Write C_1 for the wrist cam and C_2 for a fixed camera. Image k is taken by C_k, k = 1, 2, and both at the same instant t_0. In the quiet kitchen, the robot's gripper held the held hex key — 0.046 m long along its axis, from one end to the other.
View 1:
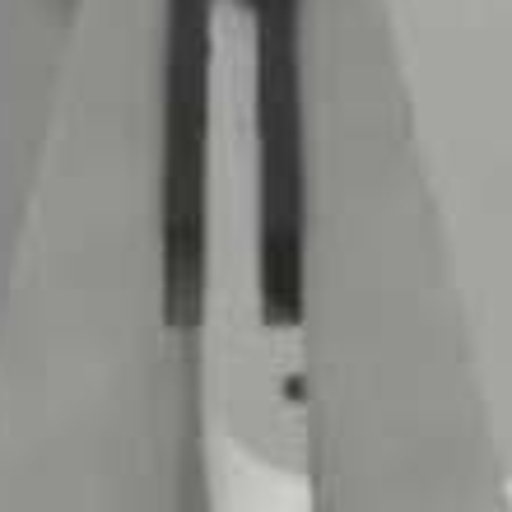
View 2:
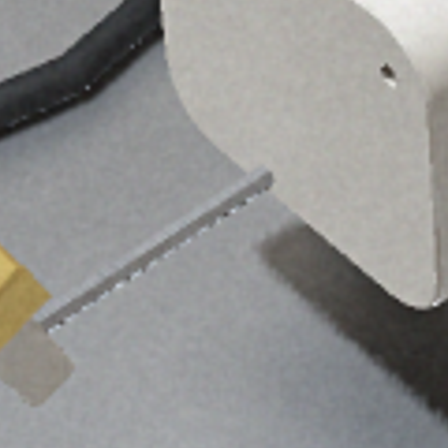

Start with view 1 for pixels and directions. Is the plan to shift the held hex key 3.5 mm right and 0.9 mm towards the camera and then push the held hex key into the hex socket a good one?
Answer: Not yet. Tilt the held hex key's tail end 3° right, pivoting on its tip. Then make that move, and slide it straight in.
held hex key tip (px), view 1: (259, 262)
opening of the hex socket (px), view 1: (298, 386)
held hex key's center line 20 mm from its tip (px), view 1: (246, 130)
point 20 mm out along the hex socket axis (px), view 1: (305, 284)
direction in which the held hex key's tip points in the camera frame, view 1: [0.05, 0.56, 0.83]
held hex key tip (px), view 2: (268, 174)
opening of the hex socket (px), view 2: (388, 75)
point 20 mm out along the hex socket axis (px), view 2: (260, 147)
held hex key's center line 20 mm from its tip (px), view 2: (139, 259)
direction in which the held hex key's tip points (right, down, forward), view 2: [0.75, -0.45, 0.49]
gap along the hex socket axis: 21.7 mm
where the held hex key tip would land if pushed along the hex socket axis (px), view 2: (406, 95)
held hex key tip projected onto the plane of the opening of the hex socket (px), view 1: (256, 373)
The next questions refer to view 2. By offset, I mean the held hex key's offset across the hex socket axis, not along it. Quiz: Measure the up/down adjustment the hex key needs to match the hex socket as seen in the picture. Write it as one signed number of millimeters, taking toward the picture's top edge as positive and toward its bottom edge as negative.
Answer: +3.3 mm
